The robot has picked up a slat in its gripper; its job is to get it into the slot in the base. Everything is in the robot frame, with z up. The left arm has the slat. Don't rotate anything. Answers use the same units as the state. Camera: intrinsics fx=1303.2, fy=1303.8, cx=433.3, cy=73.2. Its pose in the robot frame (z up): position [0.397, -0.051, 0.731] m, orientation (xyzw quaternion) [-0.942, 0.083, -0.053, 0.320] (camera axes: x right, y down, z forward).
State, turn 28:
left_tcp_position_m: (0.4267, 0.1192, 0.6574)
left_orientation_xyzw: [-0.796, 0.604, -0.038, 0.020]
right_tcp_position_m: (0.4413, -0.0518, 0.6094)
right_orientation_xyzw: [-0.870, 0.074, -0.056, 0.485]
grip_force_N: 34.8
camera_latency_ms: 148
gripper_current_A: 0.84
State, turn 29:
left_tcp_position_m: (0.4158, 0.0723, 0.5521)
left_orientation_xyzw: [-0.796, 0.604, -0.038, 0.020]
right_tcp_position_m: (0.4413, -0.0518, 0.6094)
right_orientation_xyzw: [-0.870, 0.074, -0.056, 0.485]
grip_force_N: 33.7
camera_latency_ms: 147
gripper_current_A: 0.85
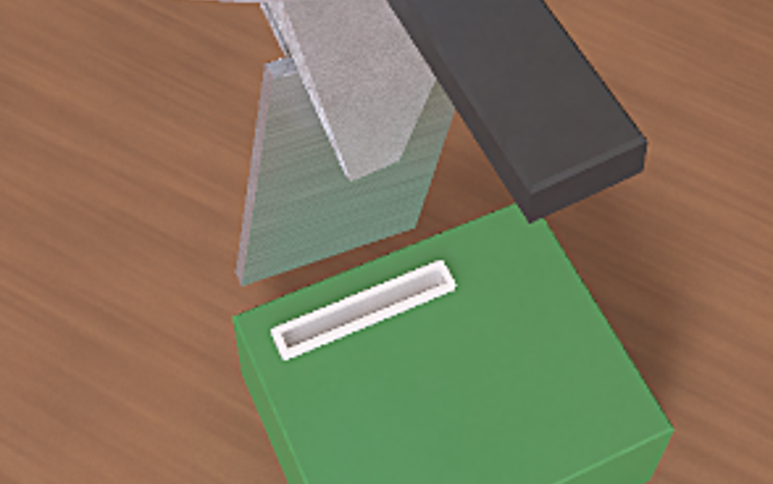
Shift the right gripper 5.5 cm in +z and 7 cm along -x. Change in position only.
(-0.0700, 0.0000, 0.0550)
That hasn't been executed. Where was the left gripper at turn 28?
(0.4267, 0.1192, 0.6574)
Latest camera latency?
147 ms
